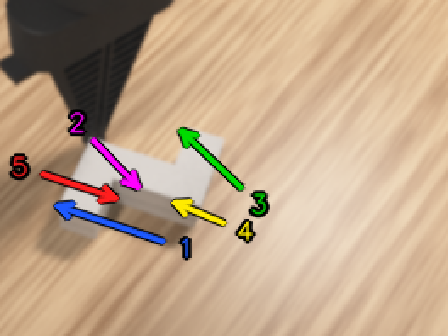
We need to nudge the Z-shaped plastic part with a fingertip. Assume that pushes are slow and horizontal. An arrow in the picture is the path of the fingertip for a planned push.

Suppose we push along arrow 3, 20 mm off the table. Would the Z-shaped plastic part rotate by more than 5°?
Yes
